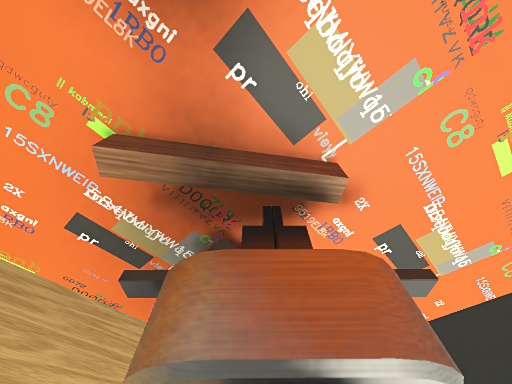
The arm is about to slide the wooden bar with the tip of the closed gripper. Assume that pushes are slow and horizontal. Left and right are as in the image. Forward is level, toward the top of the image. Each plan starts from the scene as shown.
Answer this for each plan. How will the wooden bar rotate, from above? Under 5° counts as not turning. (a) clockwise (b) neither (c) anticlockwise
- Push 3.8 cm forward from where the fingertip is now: c
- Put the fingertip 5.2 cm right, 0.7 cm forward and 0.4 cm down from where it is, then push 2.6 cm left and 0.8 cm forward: b
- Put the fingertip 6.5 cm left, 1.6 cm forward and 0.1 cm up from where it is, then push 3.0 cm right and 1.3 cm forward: a
